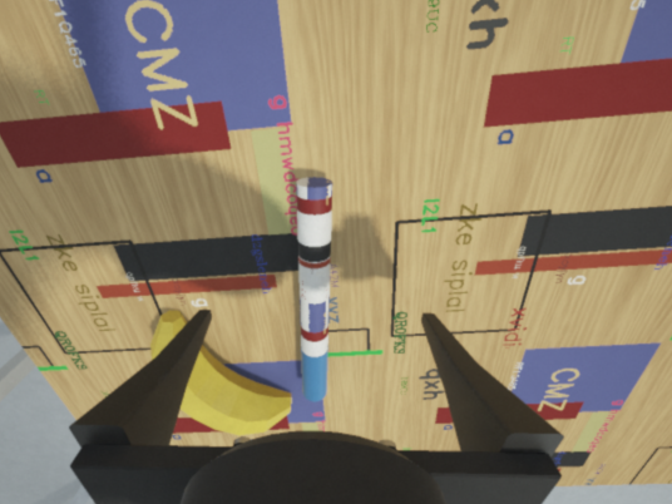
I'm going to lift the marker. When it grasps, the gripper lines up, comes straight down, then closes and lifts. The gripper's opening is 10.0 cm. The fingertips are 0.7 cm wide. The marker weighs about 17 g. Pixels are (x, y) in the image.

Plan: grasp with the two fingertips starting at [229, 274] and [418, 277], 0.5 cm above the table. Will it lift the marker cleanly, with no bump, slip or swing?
Yes
